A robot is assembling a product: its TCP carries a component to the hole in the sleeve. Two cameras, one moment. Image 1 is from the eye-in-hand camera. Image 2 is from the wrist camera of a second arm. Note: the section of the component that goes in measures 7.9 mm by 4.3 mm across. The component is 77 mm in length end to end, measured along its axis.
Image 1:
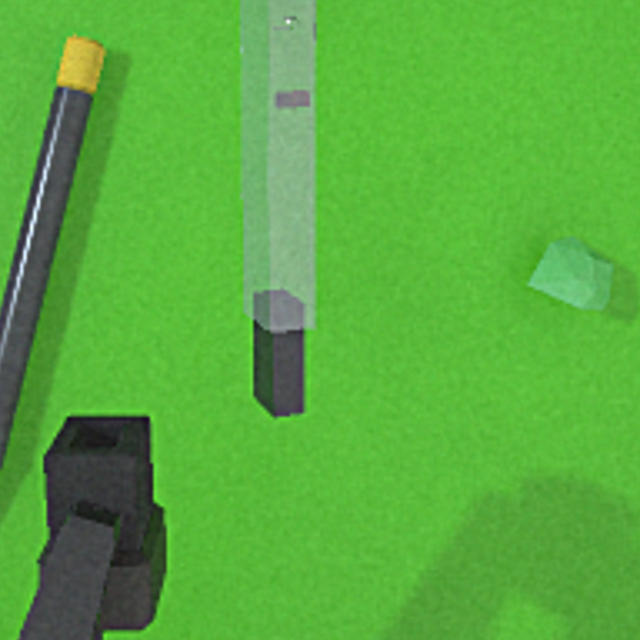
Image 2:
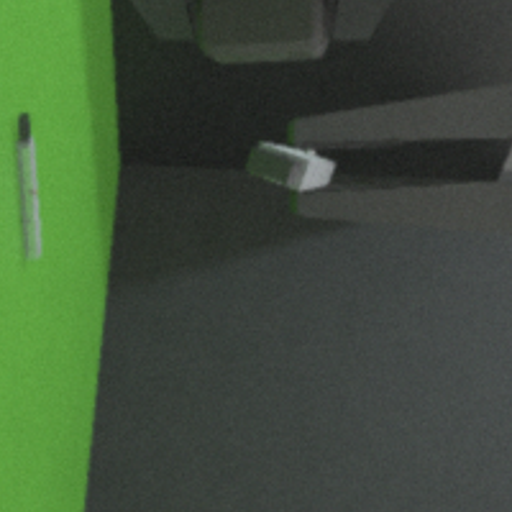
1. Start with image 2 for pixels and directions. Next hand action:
Roll the component 22° clockwise, as seen from its rear end. Shift the component 0.002 m right and 0.024 m up in the image. Then guide it straight in.
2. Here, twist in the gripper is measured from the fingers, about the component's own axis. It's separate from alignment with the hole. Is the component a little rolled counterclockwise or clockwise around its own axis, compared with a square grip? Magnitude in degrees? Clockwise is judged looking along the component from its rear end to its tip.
22° counterclockwise
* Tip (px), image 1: (278, 406)
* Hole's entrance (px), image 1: (99, 434)
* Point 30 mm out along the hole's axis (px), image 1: (87, 208)
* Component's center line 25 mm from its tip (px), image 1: (278, 221)
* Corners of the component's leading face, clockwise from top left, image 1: (253, 398), (283, 394), (304, 414), (274, 418)
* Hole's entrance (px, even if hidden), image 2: (277, 26)
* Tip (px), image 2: (270, 166)
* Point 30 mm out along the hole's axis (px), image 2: (295, 49)
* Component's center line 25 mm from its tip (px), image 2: (288, 166)
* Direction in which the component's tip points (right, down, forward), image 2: [-0.13, 0.10, -0.99]
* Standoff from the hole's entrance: 0.003 m
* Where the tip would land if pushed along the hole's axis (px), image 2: (268, 166)
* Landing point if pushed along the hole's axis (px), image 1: (279, 425)
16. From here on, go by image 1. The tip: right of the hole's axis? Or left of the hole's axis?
Right
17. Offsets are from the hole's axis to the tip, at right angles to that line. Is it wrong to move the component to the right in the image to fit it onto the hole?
Yes
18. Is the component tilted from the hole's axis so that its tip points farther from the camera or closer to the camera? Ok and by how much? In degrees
1° farther
